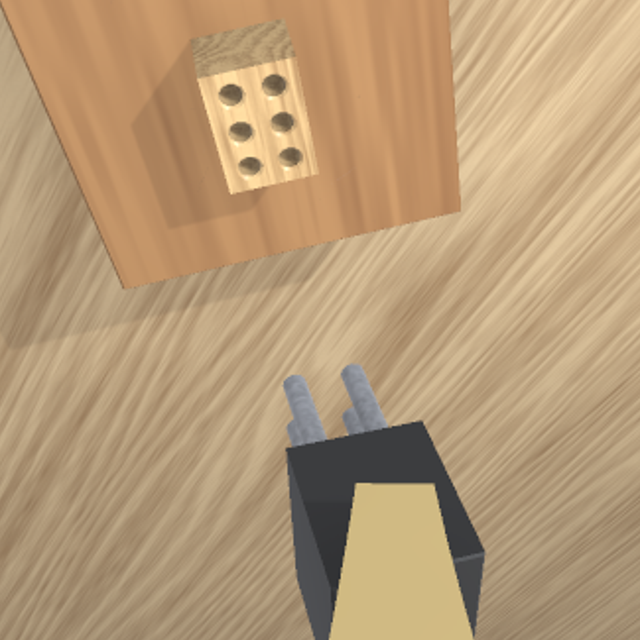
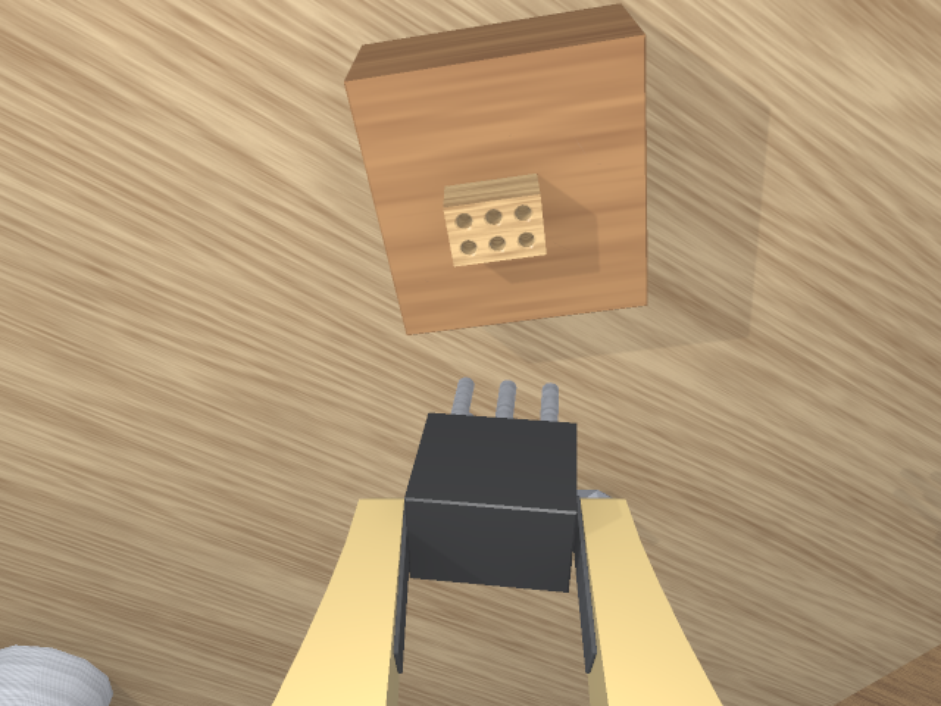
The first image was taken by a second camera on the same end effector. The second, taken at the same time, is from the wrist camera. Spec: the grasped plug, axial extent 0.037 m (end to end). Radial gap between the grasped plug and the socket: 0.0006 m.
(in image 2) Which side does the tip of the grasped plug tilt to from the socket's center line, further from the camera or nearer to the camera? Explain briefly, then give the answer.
If it were straight, the grasped plug would be seen about 40° from end-on
It's seen about 35° from end-on
Its back end leans 40 - 35 = 5° nearer to the camera, so its tip points further from the camera
Answer: further
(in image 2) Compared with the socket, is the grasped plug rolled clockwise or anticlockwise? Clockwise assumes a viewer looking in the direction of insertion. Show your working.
Across its tip, its midline runs from (460, 400) to (554, 407)
Matched to the socket, that would run from (461, 406) to (554, 401)
So it's rolled about 8° clockwise
Answer: clockwise
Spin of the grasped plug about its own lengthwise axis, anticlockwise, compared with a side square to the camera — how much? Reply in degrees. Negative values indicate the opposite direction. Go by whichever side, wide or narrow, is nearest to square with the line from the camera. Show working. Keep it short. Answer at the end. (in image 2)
Across its tip, its midline runs from (460, 400) to (554, 407)
Square to the camera, that would run from (460, 398) to (554, 410)
So it's rolled about 4° anticlockwise
Answer: 4
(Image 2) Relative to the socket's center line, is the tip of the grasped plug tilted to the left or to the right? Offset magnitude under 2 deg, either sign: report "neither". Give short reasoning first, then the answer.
Tip at (507, 404)
30 mm back along its center line: (493, 513)
If it were straight, that would be at (514, 524)
The difference has a component of 20.4 px to the left
At about 6.3 px/mm, that's 20.4 / 6.3 = 3.2 mm
Its back end leans asin(3.2 / 30) = 6° that way, so its tip points to the right
Answer: right
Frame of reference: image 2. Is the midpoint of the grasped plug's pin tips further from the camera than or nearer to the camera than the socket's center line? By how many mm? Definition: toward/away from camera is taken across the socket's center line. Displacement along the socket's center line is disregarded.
further, 0.8 mm
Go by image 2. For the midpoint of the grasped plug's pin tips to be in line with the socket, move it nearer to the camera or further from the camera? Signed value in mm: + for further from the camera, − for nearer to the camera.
-0.8
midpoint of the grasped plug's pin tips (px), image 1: (325, 420)
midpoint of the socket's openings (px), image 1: (261, 129)
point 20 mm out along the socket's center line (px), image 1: (276, 193)
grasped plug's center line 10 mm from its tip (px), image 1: (343, 470)
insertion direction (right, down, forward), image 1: [-0.20, -0.74, 0.65]
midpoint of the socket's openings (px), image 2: (495, 231)
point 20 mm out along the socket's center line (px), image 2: (497, 267)
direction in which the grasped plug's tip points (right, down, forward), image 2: [0.11, -0.53, 0.84]
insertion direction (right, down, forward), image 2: [0.00, -0.60, 0.80]
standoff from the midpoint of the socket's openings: 72.0 mm
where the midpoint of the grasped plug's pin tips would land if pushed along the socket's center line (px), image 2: (497, 234)
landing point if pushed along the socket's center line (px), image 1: (257, 131)
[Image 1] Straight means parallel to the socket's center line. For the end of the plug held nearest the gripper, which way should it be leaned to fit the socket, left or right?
left
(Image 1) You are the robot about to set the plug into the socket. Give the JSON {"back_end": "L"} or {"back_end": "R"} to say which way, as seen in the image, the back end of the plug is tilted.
{"back_end": "R"}
